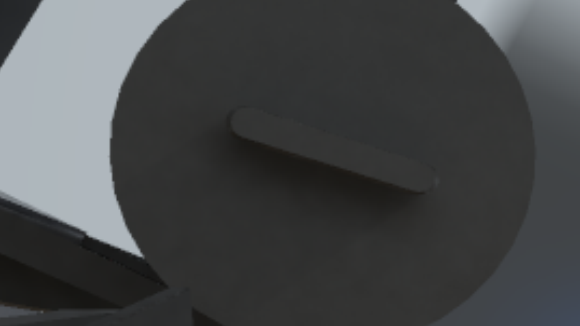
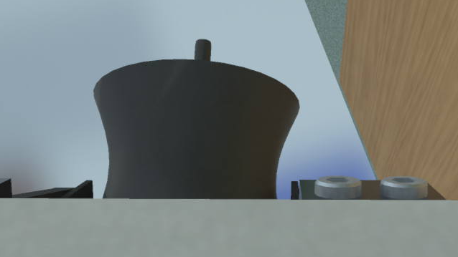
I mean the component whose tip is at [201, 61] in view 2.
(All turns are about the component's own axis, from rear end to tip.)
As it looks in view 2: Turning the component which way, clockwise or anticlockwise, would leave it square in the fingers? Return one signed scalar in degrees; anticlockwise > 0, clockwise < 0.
+9

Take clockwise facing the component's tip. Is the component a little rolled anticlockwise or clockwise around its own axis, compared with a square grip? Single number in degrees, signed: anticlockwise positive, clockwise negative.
+9

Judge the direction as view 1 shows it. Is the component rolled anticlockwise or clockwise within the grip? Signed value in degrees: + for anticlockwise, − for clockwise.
+9

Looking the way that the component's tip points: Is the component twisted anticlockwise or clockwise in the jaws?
Clockwise
